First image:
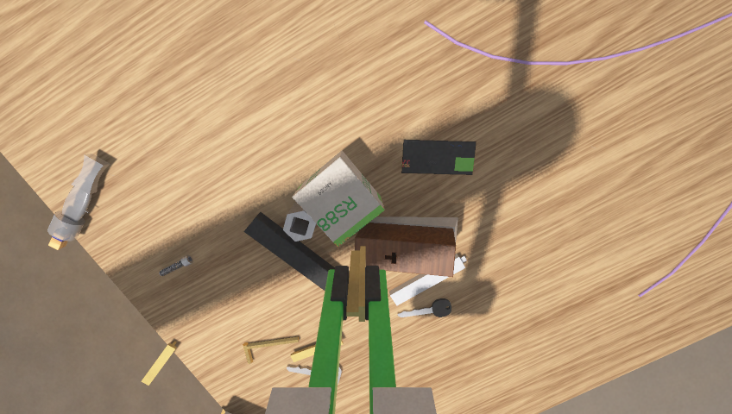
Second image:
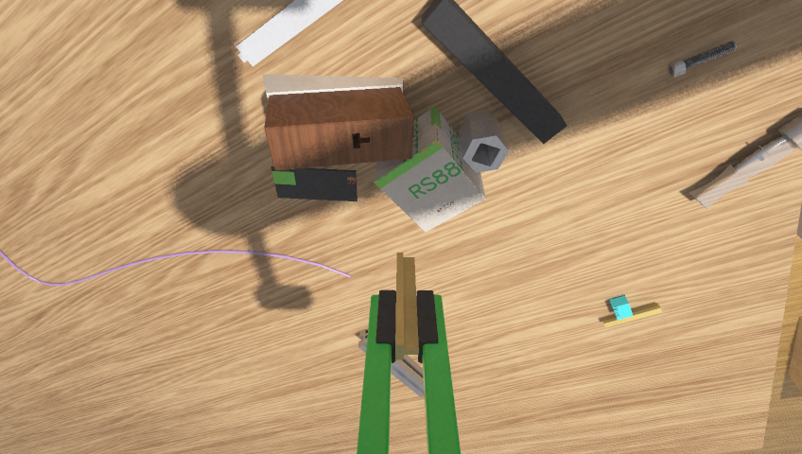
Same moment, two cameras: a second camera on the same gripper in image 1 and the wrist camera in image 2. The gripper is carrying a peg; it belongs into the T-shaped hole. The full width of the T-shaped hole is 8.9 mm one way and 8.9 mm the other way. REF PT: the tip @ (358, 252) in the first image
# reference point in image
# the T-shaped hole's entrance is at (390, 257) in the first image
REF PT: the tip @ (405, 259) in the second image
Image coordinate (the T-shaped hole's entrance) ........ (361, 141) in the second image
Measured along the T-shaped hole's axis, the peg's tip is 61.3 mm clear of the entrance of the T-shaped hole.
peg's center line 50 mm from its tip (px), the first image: (355, 310)
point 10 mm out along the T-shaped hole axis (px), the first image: (388, 263)
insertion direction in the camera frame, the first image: [0.19, -0.26, 0.95]
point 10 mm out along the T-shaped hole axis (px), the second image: (363, 150)
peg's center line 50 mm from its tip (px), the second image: (407, 347)
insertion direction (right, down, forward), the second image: [-0.18, -0.66, 0.72]
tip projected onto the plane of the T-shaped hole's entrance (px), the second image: (385, 183)
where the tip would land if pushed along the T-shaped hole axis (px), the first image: (375, 220)

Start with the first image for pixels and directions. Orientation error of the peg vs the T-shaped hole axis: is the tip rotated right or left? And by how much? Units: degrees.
left, 13°

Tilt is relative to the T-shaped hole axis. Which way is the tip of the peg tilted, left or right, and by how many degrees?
Left, 13 degrees

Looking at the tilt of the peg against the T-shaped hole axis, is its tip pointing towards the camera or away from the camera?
towards

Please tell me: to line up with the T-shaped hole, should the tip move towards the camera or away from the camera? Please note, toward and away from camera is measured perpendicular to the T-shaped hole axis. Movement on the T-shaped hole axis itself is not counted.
away

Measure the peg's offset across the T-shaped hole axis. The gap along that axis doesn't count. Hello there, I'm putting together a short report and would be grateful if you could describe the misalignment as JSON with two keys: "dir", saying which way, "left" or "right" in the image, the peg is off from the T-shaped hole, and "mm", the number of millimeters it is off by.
{"dir": "left", "mm": 21.0}
